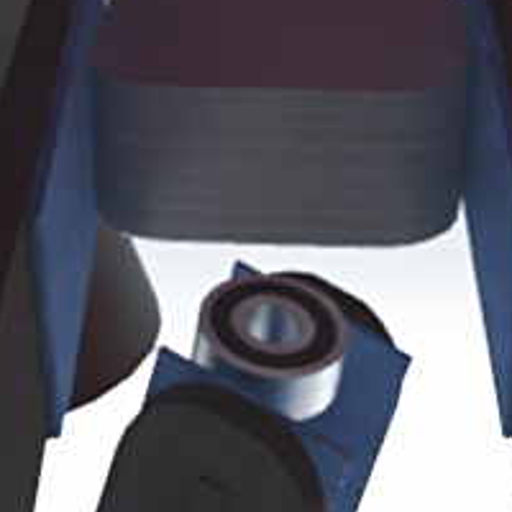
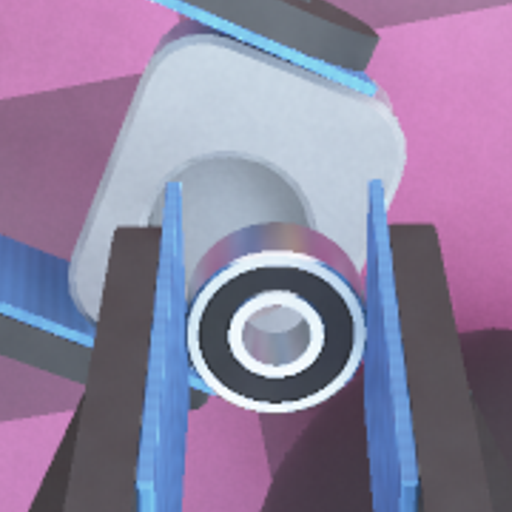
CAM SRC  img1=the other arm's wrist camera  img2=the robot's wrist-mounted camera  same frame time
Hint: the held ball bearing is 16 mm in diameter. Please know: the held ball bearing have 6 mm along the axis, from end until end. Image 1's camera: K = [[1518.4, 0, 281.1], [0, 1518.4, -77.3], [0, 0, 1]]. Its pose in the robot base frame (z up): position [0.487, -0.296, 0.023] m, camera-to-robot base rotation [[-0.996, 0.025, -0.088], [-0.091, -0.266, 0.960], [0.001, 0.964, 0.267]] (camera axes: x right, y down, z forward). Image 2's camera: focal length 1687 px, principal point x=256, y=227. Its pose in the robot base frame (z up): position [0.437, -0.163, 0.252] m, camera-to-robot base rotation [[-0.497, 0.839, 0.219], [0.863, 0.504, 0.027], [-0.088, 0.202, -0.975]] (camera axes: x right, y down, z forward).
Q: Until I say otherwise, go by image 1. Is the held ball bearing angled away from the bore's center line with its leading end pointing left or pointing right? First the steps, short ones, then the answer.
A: Leading end at x=273, y=323
10 mm back along its center line: x=258, y=395
If it were straight, that would be at x=272, y=402
The difference has a component of 14.9 px left
At about 9.33 px/mm, that's 14.9 / 9.33 = 1.6 mm
Its tail end leans asin(1.6 / 10) = 9° that way, so its leading end points right
So: Right
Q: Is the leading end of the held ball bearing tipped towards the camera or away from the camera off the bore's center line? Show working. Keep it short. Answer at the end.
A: Leading end at x=273, y=323
10 mm back along its center line: x=258, y=395
If it were straight, that would be at x=272, y=402
The difference has a component of 5.5 px away from the camera
At about 6.03 px/mm, that's 5.5 / 6.03 = 0.9 mm
Its tail end leans asin(0.9 / 10) = 5° that way, so its leading end points towards the camera
So: Towards
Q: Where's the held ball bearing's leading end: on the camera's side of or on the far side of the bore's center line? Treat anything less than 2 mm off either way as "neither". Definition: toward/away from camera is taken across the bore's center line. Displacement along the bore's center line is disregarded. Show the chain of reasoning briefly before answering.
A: Image 1: leading end at x=273, y=323, bore at x=259, y=169
Image 2: leading end at x=275, y=302, bore at x=228, y=238
Let g be the gap along the axis, d the offset away from image 1's camera, and s the offset to the right in image 1
s ≈ 1.5 mm
In image 1 it looks 15.9 mm out along the axis: 0.87 g - 0.5 d = 15.9
In image 2 it looks 4.8 mm across the axis (right is positive): 0.94 d + 0.33 s = 4.8
Solving: g = 20.9 mm, d = 4.6 mm
So: Far side
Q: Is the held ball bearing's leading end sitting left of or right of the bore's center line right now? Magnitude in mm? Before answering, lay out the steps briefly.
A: Leading end at x=273, y=323, bore at x=259, y=169
Gap along the axis ≈ 20.9 mm
Pushed straight in, it lands at x=274, y=146
Its miss has a component of 15.2 px right
Scale that way ≈ 10.18 px/mm
Offset = 15.2 / 10.18 = 1.5 mm
So: 1.5 mm right
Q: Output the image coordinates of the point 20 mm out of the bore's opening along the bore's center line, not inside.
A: x=258, y=343
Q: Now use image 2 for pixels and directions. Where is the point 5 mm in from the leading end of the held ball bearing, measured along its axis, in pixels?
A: x=276, y=329
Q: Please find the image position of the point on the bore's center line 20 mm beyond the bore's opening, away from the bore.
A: x=222, y=293
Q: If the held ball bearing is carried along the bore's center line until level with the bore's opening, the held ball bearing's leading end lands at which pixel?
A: x=274, y=243
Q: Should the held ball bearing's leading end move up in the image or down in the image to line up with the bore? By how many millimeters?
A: 0.6 mm up
